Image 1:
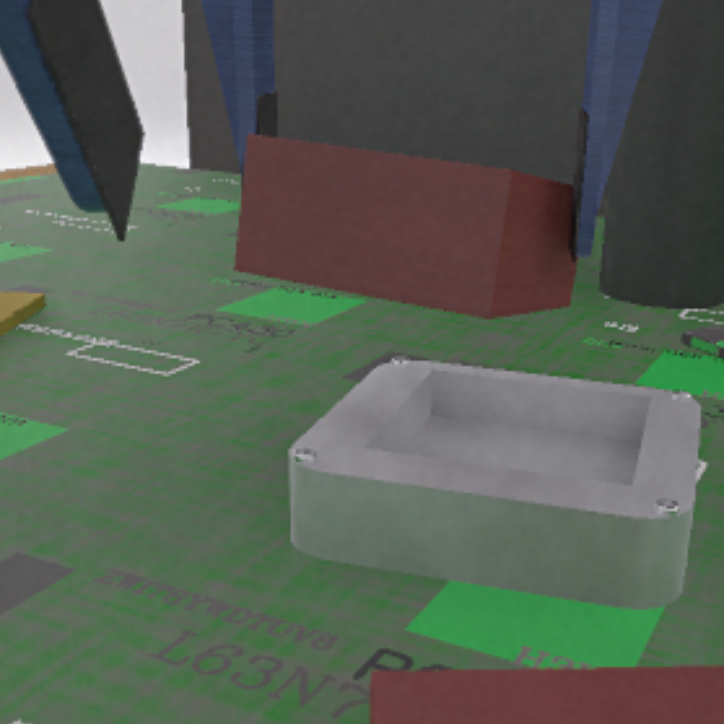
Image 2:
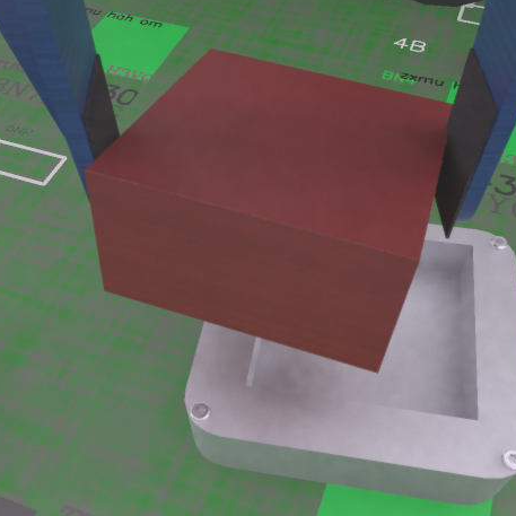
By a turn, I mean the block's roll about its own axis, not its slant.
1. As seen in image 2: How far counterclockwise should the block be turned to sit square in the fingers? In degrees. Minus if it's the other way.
20
